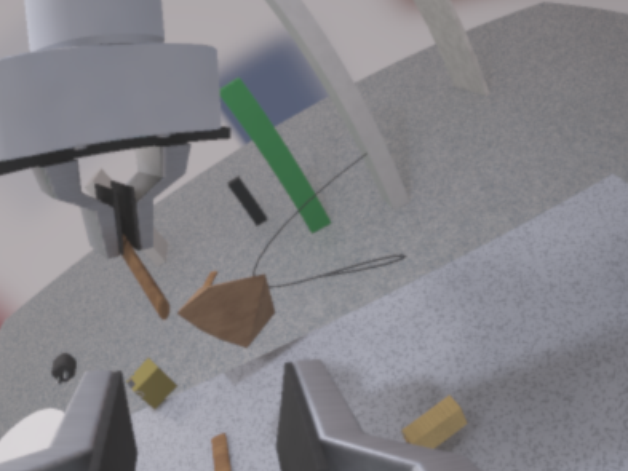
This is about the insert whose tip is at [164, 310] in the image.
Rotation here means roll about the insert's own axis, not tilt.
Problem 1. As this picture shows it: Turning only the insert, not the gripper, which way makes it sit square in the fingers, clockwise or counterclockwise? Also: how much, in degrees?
Clockwise, 11°
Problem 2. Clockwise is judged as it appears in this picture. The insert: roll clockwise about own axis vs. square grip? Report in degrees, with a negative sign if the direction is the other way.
-11
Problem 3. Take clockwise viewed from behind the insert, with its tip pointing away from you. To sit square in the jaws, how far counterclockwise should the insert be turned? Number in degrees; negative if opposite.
11
